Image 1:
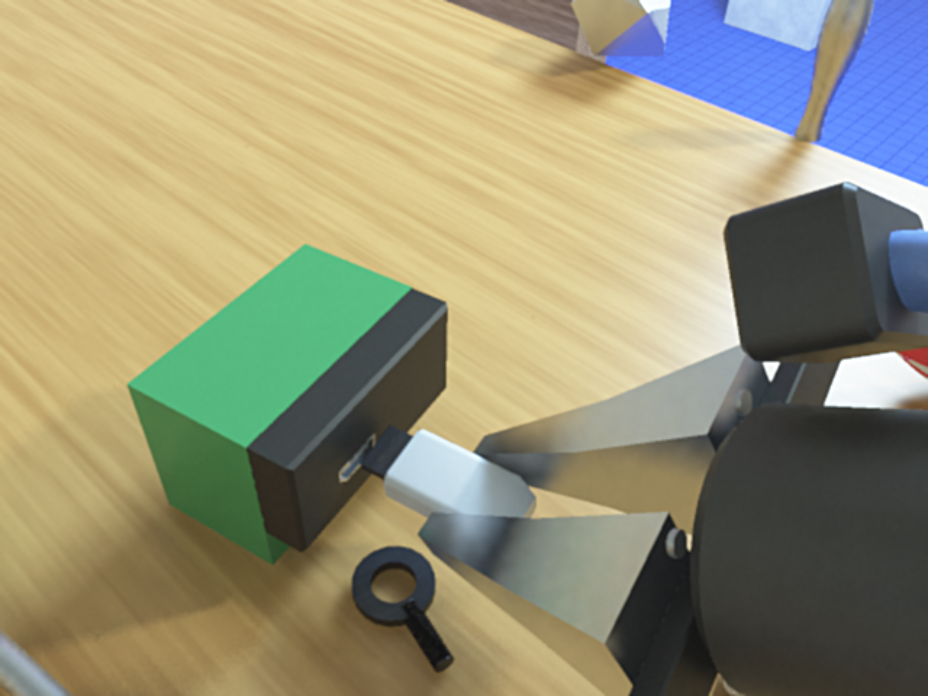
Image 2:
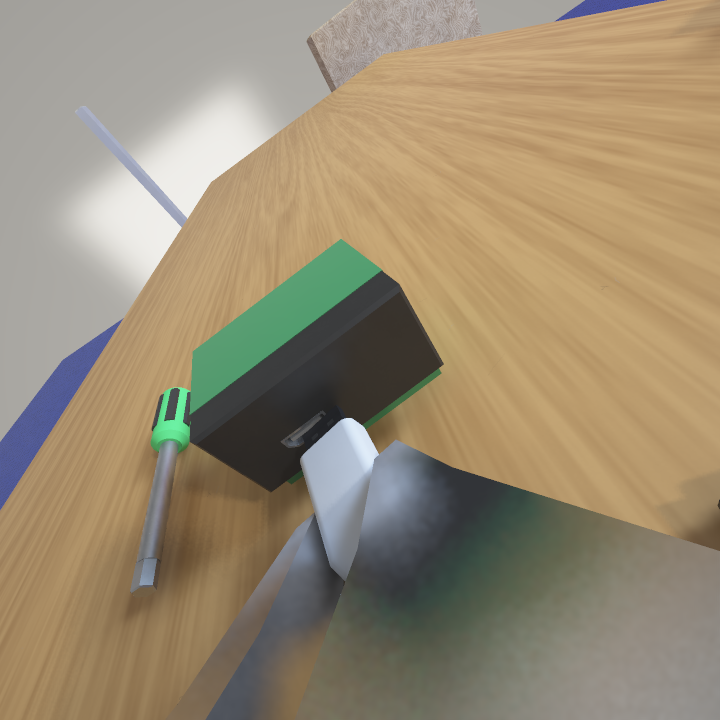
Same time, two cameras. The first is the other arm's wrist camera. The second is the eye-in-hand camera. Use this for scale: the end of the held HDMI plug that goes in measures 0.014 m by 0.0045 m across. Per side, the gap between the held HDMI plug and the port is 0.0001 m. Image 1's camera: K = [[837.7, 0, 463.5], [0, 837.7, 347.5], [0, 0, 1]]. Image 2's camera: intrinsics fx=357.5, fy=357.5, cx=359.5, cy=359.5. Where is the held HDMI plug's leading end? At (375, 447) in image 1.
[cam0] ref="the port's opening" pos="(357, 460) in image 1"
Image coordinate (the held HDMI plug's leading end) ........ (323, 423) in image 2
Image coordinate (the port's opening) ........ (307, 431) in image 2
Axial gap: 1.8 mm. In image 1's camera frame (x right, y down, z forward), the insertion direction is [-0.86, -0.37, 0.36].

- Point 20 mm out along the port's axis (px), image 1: (421, 492)
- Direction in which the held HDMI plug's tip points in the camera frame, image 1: [-0.86, -0.37, 0.36]
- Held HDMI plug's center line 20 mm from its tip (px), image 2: (344, 474)
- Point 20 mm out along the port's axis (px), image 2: (325, 482)
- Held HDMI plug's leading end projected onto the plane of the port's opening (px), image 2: (322, 419)
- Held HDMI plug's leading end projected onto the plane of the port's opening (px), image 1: (370, 445)
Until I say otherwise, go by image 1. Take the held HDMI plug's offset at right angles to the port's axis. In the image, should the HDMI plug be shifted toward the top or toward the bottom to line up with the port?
Toward the bottom
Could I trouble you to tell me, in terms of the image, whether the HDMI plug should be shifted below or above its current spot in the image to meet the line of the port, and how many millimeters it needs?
Below, 5.0 mm
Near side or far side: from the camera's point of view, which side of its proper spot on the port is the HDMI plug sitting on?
Far side
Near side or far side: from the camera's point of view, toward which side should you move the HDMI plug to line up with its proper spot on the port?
Near side
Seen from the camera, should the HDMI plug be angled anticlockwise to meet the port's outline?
No
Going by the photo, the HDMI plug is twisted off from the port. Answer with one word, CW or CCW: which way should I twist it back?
CW
